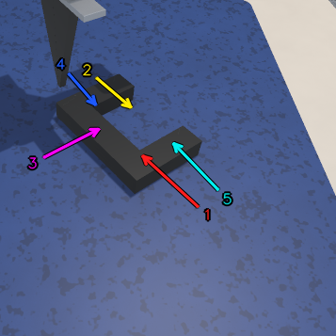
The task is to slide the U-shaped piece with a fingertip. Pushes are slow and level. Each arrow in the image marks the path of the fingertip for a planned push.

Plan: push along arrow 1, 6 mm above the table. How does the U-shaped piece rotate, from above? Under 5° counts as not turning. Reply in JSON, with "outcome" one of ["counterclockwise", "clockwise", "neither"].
{"outcome": "neither"}
